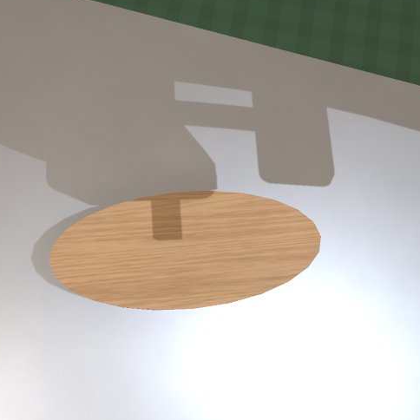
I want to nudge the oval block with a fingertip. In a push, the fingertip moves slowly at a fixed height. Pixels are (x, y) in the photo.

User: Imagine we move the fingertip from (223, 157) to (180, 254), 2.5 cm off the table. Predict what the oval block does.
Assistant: It slides along with almost no turn.
